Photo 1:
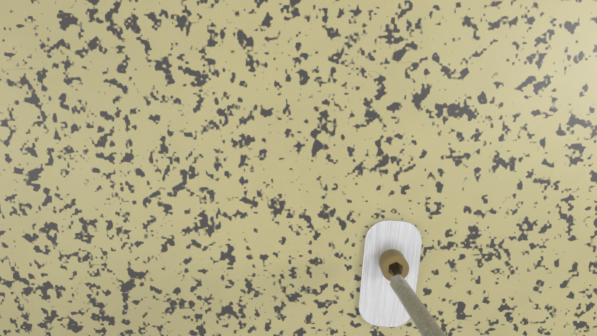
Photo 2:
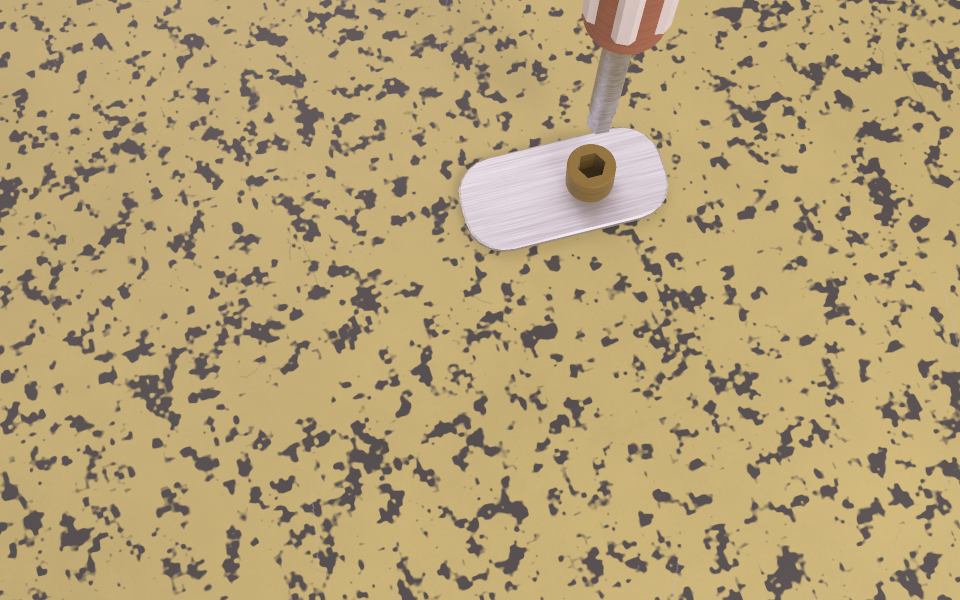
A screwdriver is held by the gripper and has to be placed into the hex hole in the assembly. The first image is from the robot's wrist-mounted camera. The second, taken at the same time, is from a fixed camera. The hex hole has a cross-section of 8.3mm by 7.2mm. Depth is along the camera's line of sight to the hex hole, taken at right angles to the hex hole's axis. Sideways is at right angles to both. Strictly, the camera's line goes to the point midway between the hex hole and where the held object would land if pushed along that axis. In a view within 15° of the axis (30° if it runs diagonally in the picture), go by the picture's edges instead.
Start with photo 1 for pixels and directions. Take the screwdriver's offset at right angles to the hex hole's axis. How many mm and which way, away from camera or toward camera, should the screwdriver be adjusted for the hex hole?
3.4 mm away from the camera.

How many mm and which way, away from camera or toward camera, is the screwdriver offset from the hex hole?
3.4 mm toward the camera.

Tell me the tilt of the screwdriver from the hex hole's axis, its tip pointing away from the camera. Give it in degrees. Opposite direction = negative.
-3

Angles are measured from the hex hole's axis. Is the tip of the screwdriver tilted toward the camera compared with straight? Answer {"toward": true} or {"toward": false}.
{"toward": true}

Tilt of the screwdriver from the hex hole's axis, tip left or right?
Left

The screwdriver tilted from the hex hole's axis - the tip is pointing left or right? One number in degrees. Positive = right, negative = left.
-5

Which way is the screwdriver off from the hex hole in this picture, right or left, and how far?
Left, 1.9 mm
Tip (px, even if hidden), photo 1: [396, 281]
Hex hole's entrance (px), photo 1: [395, 269]
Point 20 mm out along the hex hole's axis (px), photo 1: [404, 287]
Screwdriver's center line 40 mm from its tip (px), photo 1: [428, 327]
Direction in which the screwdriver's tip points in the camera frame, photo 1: [-0.07, -0.18, 0.98]
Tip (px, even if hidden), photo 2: [599, 123]
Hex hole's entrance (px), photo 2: [591, 165]
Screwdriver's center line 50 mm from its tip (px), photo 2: [619, 41]
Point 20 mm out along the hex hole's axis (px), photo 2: [596, 132]
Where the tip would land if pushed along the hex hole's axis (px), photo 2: [594, 153]
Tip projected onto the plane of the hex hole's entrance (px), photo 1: [389, 265]
